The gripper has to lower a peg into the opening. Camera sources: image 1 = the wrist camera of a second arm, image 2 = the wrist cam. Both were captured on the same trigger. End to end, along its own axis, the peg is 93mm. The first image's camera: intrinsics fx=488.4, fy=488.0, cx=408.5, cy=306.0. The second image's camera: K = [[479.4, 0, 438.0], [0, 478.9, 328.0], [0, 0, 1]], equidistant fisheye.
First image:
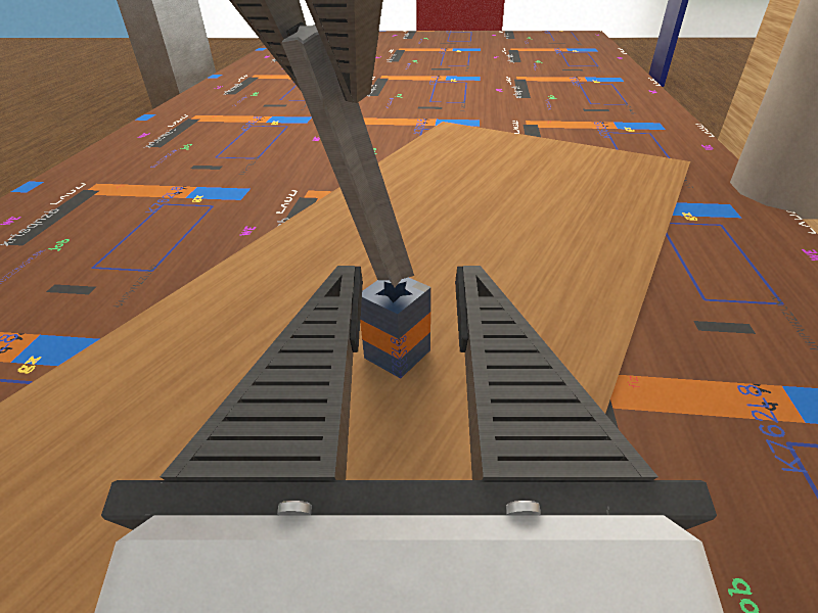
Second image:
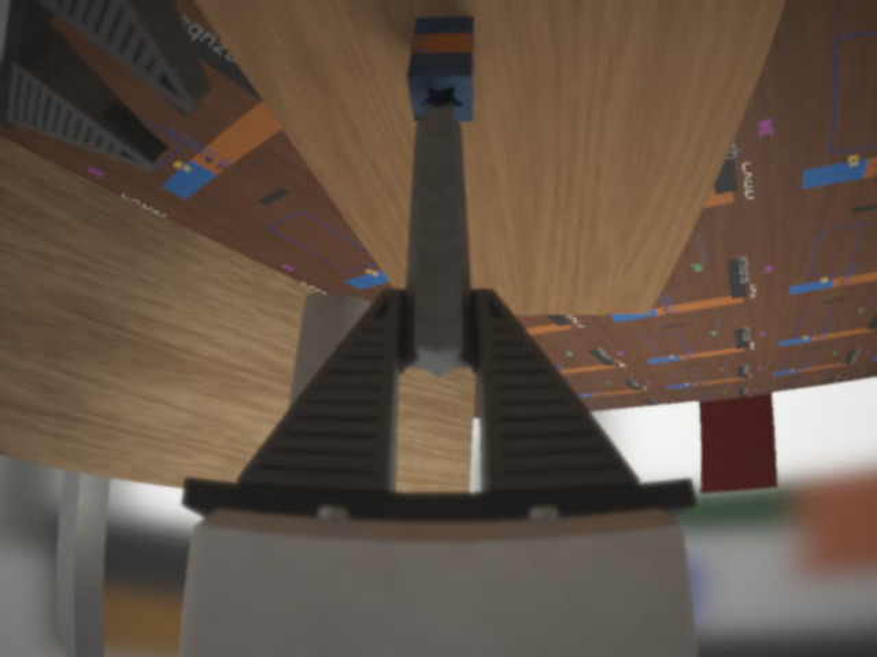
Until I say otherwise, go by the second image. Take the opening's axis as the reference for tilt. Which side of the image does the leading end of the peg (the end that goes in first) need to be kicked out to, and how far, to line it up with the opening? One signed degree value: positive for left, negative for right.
-3°
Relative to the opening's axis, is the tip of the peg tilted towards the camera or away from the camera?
Away
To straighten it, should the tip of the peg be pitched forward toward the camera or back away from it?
The tip should be pitched forward toward the camera.
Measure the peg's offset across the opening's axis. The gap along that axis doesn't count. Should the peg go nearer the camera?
Yes
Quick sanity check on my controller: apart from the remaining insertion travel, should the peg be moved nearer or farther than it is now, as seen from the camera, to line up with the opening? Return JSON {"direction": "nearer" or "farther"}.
{"direction": "nearer"}
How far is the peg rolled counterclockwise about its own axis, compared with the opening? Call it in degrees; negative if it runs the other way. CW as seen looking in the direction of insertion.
-4
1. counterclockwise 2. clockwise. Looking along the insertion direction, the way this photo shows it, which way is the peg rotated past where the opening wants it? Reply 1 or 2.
2
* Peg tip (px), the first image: (396, 274)
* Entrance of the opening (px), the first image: (394, 290)
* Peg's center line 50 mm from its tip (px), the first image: (358, 168)
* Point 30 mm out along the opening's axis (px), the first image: (391, 226)
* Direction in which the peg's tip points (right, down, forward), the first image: [0.24, 0.66, 0.71]
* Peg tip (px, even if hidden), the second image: (438, 118)
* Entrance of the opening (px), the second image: (441, 100)
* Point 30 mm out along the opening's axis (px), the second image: (435, 166)
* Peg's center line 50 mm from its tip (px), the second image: (438, 217)
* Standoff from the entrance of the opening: 7.9 mm
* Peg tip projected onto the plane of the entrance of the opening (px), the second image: (439, 102)
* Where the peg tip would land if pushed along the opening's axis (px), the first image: (397, 289)
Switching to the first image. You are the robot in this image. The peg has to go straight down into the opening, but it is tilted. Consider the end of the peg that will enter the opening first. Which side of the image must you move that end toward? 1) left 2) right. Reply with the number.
1
